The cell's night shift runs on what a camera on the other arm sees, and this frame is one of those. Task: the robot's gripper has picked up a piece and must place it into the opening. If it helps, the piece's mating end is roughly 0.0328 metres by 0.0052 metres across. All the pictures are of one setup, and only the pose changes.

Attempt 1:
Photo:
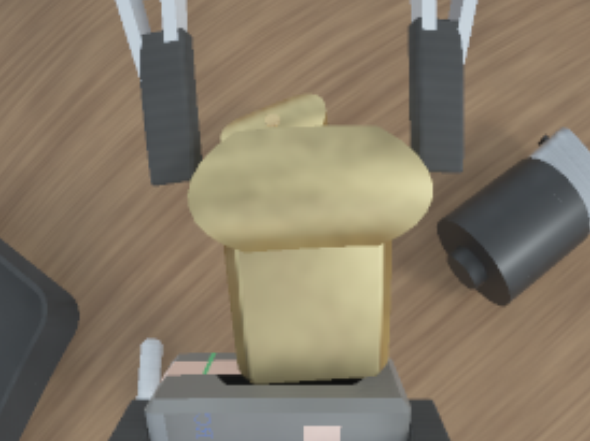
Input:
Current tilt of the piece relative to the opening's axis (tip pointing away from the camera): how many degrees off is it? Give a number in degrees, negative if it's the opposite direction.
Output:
3
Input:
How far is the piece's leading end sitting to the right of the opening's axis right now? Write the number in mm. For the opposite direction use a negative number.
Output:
5
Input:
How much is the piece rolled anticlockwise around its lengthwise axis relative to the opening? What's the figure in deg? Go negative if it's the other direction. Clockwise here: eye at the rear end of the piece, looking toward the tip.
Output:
3
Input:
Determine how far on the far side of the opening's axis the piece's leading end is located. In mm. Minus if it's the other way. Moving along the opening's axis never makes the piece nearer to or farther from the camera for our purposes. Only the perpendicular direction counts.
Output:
0
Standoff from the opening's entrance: 1 mm

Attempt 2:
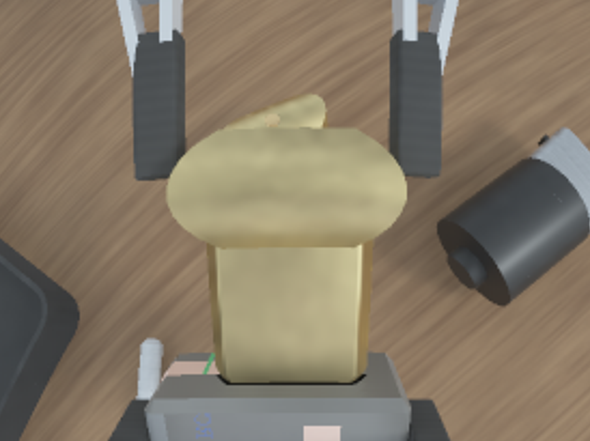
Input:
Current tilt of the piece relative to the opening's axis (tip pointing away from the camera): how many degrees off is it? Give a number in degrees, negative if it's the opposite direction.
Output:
0
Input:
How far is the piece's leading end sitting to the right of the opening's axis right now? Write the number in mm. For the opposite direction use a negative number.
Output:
0
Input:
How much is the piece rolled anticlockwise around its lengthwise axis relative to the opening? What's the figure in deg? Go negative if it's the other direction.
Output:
0
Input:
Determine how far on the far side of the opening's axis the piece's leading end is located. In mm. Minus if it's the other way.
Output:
0
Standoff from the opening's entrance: 0 mm

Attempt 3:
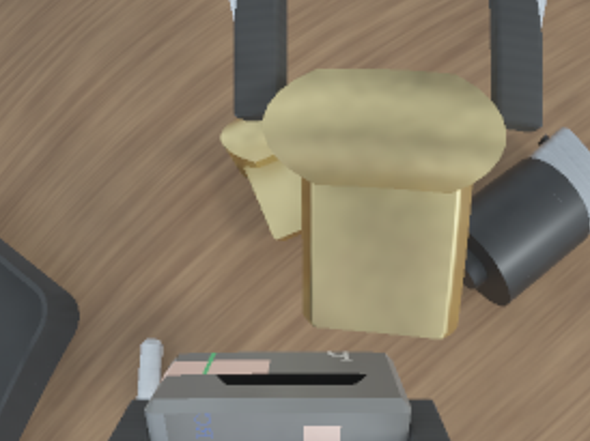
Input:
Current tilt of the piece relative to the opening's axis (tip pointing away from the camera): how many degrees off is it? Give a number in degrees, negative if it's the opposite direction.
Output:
1
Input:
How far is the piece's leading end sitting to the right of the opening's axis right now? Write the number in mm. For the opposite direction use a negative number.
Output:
18
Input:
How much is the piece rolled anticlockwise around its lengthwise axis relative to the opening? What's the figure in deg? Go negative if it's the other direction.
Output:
-12
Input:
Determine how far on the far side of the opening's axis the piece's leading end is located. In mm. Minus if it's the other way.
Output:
1
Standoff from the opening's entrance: 11 mm

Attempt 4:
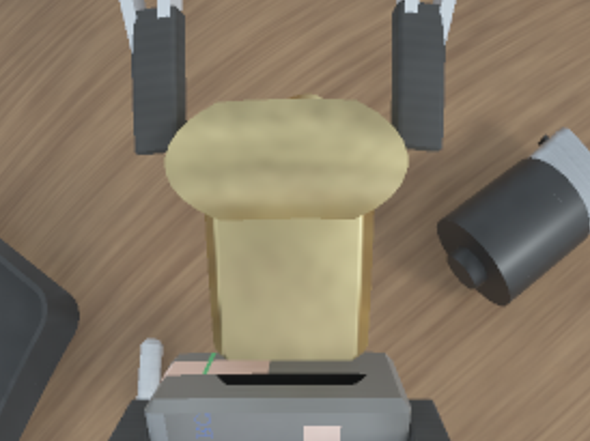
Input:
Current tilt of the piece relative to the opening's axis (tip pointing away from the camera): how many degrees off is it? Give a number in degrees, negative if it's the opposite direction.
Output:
0
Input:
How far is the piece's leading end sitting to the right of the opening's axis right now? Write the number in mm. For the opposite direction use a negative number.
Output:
0
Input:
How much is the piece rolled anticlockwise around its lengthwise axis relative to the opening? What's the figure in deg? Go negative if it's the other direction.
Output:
0
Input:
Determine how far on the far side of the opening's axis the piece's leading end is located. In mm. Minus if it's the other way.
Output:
0
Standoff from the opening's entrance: 5 mm

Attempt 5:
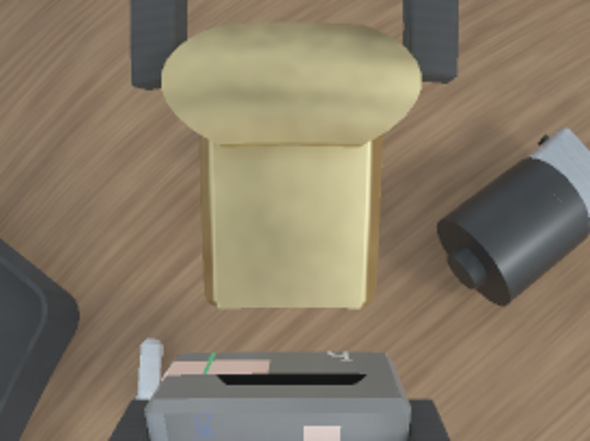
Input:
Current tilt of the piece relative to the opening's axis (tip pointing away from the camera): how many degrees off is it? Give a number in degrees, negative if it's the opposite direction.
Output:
-3
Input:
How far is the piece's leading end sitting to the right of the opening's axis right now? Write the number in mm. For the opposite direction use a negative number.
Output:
0
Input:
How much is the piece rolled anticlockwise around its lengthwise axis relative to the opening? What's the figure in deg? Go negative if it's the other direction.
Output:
1
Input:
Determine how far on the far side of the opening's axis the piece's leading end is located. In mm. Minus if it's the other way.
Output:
-6
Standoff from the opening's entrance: 18 mm

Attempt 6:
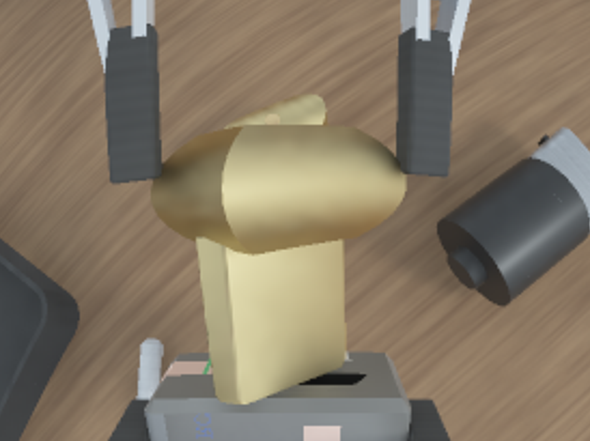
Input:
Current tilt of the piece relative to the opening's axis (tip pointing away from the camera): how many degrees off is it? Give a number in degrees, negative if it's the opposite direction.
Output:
0
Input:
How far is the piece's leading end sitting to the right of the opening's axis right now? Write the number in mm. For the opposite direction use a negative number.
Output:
0
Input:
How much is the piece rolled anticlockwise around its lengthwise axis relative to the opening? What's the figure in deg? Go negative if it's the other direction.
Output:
39
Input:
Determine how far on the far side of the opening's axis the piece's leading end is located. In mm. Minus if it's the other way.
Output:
-2
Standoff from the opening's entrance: 1 mm

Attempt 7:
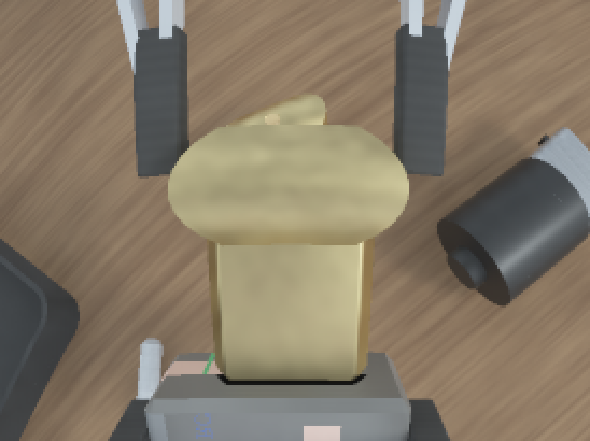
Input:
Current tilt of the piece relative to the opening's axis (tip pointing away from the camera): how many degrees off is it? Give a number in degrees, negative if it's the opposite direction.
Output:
1
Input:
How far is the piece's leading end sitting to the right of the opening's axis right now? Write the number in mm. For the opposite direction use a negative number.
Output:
0
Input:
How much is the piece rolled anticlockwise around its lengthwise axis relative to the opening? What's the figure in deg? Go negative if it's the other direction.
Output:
0
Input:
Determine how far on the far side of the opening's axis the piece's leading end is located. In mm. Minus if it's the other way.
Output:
0
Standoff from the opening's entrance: 1 mm

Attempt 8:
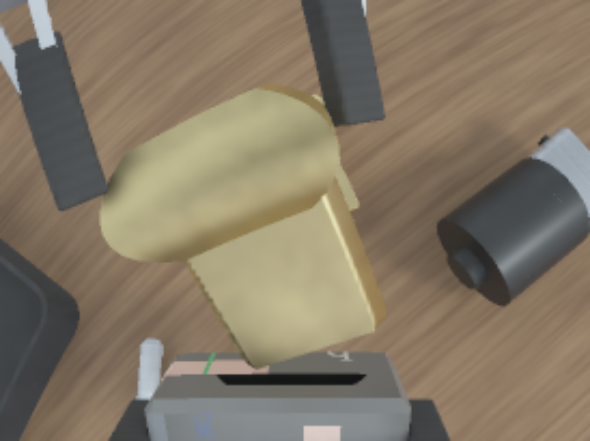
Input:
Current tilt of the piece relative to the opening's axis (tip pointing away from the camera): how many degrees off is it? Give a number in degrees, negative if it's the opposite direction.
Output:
11
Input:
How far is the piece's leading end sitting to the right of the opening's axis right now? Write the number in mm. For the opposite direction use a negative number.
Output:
5
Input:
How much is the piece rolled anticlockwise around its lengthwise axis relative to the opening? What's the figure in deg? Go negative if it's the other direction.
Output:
-3
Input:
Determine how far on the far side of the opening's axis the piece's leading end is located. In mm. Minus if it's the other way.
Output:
0
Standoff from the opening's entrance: 8 mm
